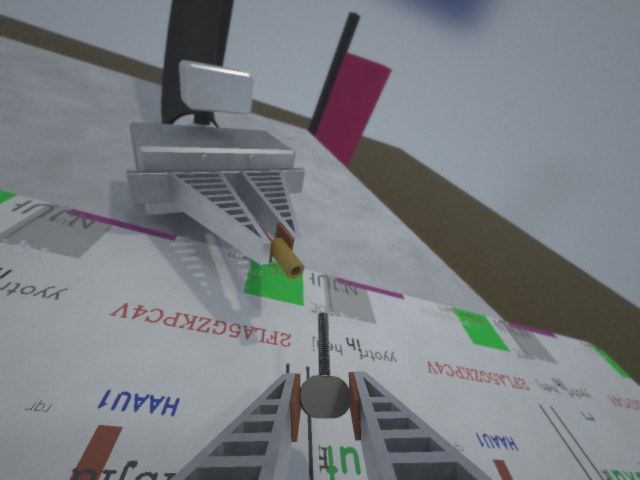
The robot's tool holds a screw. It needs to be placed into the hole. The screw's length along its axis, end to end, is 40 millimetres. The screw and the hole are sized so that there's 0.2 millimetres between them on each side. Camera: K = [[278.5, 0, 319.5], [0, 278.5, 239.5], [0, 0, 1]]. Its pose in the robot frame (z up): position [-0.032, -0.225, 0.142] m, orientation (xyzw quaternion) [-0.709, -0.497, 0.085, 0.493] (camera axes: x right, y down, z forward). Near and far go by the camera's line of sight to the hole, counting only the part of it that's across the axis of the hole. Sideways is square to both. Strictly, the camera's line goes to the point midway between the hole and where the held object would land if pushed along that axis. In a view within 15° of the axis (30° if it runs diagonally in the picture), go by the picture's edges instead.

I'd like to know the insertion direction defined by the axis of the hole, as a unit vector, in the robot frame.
[-0.99, 0.00, -0.10]

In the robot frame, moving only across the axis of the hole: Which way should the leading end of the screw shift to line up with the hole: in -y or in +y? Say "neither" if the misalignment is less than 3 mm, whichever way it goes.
neither

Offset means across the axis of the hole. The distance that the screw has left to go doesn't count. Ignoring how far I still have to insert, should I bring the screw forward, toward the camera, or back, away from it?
I should bring it forward.

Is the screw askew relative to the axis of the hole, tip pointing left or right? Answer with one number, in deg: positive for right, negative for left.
+32.5

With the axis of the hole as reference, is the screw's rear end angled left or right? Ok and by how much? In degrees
Left, 32.5 deg

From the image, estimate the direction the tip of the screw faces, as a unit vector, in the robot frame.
[-0.88, 0.39, 0.28]

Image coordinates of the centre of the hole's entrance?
(296, 271)

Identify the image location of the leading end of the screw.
(323, 314)

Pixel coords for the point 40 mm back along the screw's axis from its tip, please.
(325, 417)

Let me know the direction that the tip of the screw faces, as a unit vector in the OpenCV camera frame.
[-0.02, -0.77, 0.64]

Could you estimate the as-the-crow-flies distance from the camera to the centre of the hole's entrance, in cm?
14.1 cm

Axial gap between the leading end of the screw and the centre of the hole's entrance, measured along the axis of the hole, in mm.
25 mm

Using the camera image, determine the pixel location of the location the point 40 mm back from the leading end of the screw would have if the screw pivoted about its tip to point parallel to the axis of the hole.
(382, 393)
